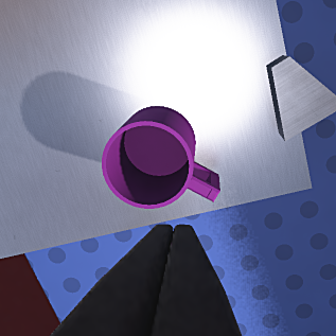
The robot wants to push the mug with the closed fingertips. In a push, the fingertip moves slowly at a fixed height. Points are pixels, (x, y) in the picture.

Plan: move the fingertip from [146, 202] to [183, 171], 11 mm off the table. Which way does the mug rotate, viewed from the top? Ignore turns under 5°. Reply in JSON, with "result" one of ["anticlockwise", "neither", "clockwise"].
{"result": "anticlockwise"}
